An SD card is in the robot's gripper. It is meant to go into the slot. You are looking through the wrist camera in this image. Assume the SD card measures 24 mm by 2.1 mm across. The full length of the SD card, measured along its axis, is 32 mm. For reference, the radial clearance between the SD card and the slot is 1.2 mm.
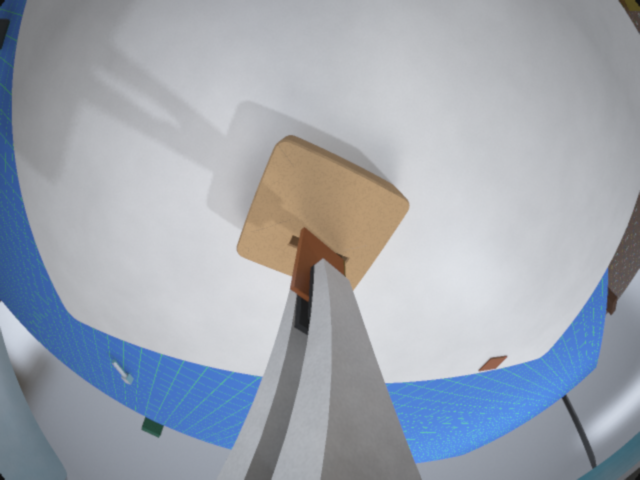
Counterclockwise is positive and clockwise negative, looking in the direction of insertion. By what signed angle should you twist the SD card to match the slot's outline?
+20°

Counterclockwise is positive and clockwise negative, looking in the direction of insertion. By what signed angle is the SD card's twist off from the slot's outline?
-20°

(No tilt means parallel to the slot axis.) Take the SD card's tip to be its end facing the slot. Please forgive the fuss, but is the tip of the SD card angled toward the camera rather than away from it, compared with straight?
Yes

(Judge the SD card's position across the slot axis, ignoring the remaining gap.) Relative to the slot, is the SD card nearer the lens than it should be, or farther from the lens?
Nearer

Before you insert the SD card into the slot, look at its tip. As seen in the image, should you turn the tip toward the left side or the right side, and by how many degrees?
The left side, 3 degrees

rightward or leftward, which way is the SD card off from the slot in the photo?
rightward
